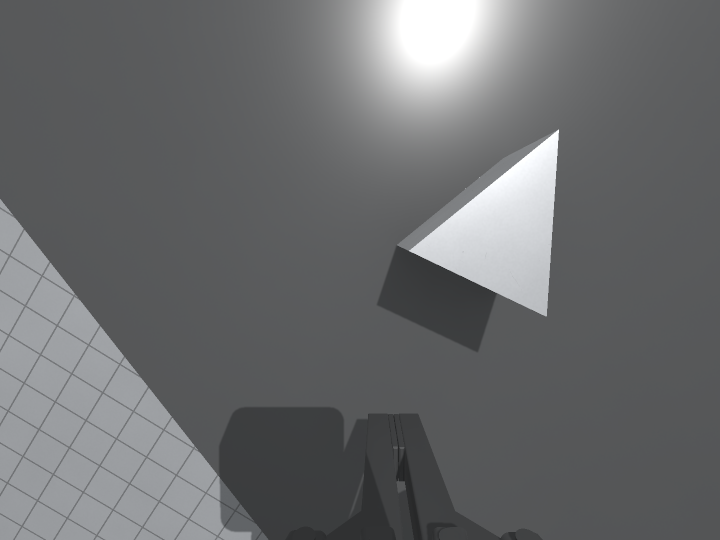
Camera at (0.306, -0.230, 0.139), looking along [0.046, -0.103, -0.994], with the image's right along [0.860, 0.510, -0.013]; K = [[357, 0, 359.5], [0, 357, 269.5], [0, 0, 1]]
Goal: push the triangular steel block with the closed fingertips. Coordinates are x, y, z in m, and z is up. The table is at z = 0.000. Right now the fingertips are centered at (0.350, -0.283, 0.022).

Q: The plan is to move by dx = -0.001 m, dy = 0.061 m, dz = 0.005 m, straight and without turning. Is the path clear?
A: No.

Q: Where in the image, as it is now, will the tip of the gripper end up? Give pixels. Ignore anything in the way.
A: (492, 280)
